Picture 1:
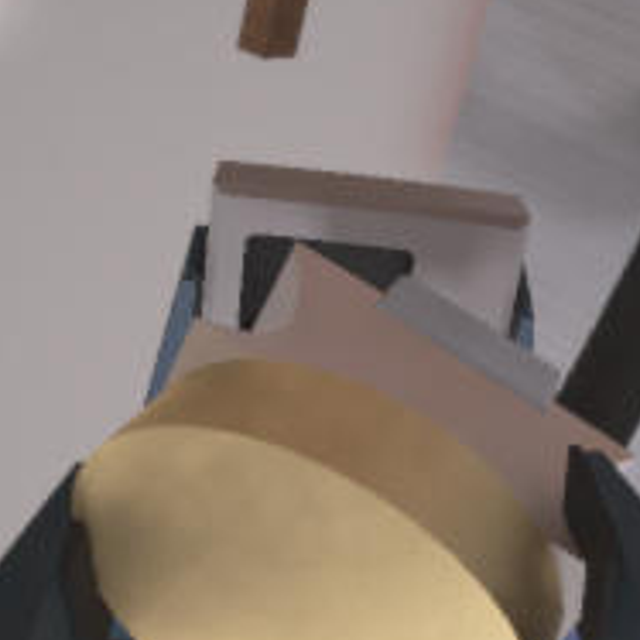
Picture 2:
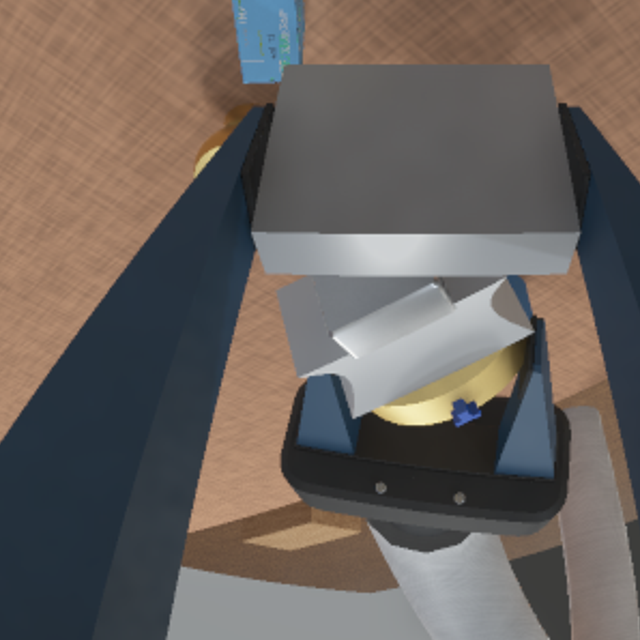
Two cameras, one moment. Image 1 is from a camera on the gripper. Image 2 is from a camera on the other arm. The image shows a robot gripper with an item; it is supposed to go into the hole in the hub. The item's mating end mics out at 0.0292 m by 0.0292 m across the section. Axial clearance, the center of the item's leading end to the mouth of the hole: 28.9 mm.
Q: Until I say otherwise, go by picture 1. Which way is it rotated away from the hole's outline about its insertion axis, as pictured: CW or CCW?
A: CW

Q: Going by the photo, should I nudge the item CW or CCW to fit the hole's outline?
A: Nudge it 20° CCW.

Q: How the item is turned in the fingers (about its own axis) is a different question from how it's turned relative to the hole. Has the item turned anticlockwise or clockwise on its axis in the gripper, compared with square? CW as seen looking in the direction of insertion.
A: clockwise

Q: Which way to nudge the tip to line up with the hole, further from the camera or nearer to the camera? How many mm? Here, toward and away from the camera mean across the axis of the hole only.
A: nearer, 2 mm

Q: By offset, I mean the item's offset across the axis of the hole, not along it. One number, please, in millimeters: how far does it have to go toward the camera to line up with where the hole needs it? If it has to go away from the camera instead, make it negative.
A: +2 mm

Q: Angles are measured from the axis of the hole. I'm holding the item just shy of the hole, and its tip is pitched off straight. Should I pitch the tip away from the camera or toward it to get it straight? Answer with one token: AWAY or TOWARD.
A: TOWARD

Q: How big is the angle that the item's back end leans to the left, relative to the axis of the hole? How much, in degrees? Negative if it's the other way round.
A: 19

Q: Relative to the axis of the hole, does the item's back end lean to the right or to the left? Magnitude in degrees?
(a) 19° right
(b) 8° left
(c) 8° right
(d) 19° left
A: d
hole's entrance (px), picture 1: [321, 319]
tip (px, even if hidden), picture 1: [440, 390]
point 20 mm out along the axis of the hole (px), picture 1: [320, 366]
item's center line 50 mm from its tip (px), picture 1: [337, 553]
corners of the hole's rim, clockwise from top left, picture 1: [245, 232], [415, 251], [391, 401], [232, 384]
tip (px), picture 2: [365, 263]
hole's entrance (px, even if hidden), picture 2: [448, 199]
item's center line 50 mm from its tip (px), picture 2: [431, 344]
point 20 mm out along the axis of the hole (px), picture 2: [445, 251]
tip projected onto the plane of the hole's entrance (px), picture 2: [356, 190]
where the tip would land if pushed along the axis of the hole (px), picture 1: [426, 319]
